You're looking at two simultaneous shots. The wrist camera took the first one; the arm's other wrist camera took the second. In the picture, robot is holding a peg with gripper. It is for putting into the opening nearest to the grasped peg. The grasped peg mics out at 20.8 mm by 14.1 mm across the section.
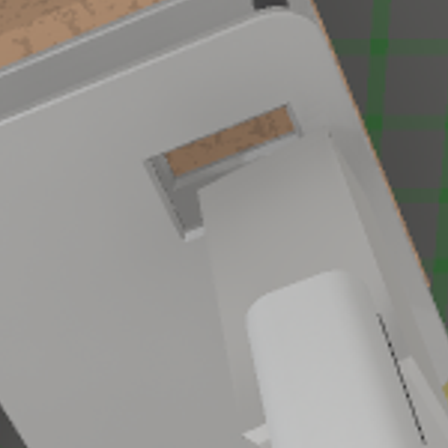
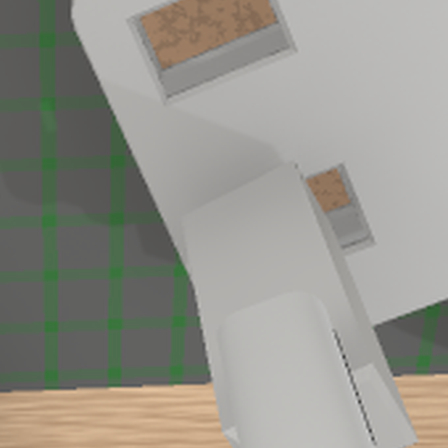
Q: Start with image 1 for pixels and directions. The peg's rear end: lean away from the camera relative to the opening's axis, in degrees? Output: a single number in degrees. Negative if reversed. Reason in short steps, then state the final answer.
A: If it were straight, the peg would be seen about 35° from end-on
It's seen about 30° from end-on
Its rear end leans 35 - 30 = 5° towards the camera, so its tip points away from the camera
Answer: -5
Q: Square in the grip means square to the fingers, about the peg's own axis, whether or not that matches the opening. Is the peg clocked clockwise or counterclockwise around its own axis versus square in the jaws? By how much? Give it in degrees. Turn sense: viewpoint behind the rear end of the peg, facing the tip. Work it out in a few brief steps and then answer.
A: Across its tip, its midline runs from (226, 218) to (337, 162)
Square in the fingers, that would run from (223, 212) to (340, 167)
So it's rolled about 6° counterclockwise
Answer: Counterclockwise, 6°
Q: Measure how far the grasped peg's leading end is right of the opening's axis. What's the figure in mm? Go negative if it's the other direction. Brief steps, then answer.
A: Tip at (281, 190), opening at (235, 174)
Gap along the axis ≈ 0.8 mm
Pushed straight in, it lands at (280, 187)
Its miss has a component of 40.3 px right
Scale that way ≈ 6.83 px/mm
Offset = 40.3 / 6.83 = 5.9 mm
Answer: 5.9
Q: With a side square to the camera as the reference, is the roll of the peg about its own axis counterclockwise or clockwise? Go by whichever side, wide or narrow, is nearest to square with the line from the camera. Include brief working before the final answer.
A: Across its tip, its midline runs from (226, 218) to (337, 162)
Square to the camera, that would run from (220, 206) to (342, 173)
So it's rolled about 13° counterclockwise
Answer: Counterclockwise
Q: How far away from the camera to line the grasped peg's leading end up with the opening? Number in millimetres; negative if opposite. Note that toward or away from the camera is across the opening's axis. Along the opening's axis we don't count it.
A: -4.3
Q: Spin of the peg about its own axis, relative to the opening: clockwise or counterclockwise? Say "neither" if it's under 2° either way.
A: Counterclockwise
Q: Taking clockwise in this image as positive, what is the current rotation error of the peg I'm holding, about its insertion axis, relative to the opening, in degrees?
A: -6°
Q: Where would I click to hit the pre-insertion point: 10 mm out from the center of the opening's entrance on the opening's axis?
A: (244, 213)
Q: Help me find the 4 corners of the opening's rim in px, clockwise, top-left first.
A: (149, 163), (285, 109), (319, 185), (186, 236)
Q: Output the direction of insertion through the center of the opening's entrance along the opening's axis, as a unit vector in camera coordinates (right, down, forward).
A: [-0.02, -0.50, 0.87]
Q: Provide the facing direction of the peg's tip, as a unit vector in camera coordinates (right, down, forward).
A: [0.01, -0.43, 0.90]
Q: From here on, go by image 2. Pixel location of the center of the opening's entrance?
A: (294, 229)
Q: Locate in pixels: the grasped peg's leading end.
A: (254, 217)
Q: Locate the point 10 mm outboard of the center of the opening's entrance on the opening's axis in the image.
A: (303, 255)
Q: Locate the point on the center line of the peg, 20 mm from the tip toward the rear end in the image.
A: (273, 280)
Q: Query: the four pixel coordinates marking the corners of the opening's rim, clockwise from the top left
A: (219, 216), (339, 169), (369, 242), (251, 286)
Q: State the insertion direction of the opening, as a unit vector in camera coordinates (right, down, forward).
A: [0.04, -0.35, 0.93]
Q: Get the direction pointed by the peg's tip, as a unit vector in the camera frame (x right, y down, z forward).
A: [0.01, -0.43, 0.90]
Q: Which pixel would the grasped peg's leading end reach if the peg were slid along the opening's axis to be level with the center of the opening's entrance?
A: (254, 215)
